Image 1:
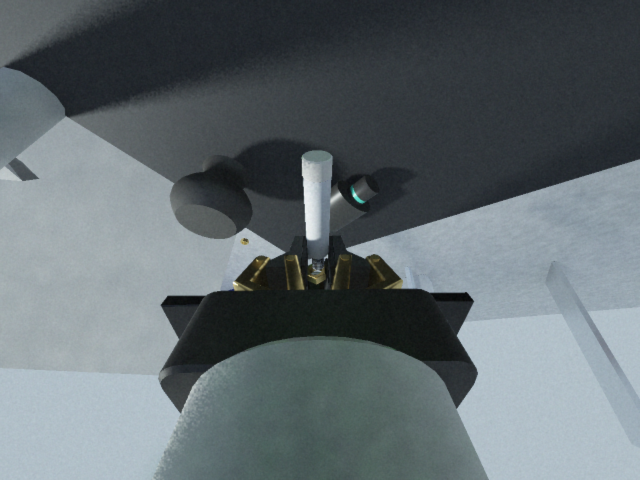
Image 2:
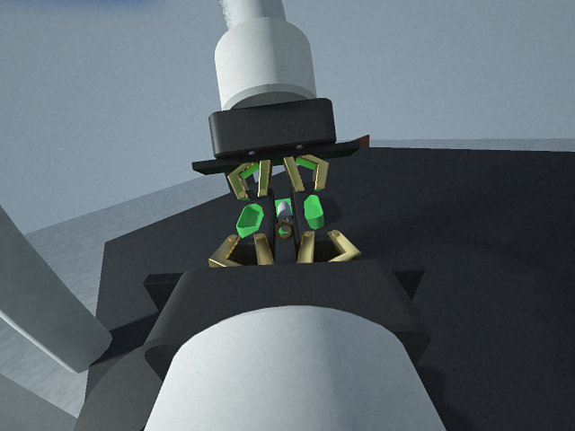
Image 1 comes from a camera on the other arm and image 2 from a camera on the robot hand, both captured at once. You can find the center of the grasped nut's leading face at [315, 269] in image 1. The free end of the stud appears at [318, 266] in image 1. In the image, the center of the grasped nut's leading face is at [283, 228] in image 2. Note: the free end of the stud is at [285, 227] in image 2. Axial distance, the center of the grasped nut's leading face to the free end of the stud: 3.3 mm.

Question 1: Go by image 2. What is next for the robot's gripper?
Swing the grasped nut's tail end 7.1 deg to the left, pivoting on its leading end. Shift the grasped nut 0.17 cm to the right. Then guide it straight on.
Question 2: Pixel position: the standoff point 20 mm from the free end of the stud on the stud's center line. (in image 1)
[318, 283]
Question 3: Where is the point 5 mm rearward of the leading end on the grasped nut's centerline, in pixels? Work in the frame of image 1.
[316, 273]
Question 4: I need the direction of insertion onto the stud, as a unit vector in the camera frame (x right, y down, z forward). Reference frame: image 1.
[0.00, -0.73, -0.68]
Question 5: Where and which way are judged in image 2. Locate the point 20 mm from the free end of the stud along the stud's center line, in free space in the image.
[286, 236]
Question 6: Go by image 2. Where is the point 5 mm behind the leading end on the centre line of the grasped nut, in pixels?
[284, 230]
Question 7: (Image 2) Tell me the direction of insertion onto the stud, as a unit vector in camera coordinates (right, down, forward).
[-0.04, -0.24, 0.97]
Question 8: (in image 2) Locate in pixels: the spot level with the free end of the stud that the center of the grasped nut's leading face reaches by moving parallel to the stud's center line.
[283, 227]
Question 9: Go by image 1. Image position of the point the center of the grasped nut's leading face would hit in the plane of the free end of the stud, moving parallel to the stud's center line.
[315, 266]
